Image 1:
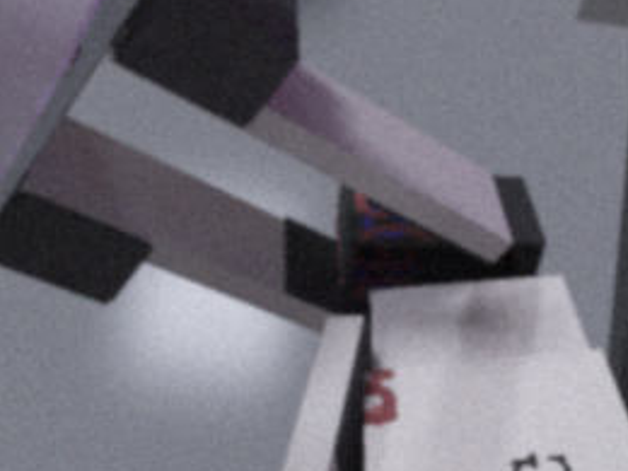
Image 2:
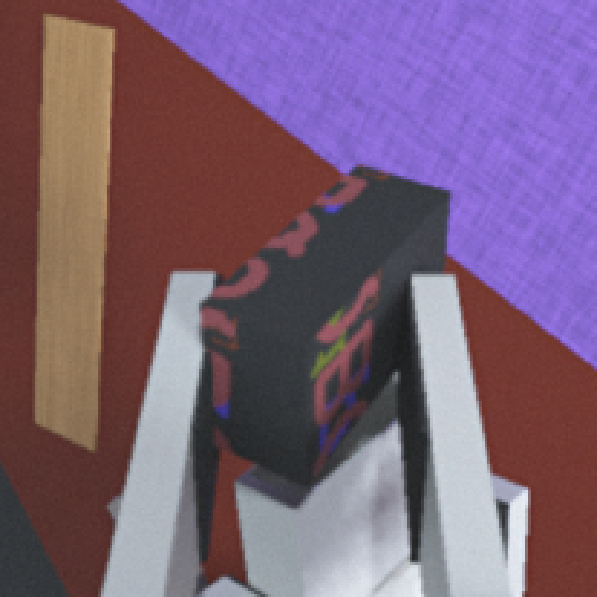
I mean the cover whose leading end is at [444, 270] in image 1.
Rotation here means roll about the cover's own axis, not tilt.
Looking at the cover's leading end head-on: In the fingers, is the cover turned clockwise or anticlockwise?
Anticlockwise
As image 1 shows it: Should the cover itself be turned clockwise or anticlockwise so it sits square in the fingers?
Clockwise
